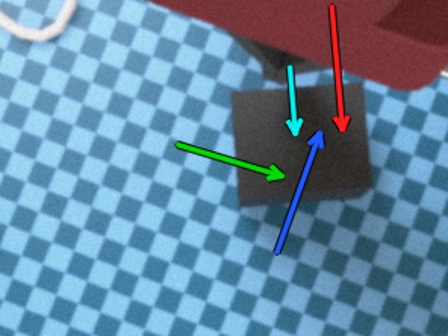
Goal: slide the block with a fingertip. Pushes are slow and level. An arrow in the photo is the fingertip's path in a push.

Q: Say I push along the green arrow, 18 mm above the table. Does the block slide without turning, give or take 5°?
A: No
